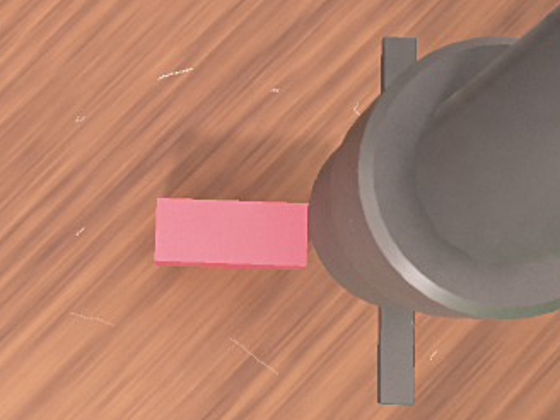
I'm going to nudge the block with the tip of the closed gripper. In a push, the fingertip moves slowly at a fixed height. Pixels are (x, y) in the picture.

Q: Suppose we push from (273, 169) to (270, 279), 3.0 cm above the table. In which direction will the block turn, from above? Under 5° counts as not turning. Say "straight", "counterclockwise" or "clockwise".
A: clockwise
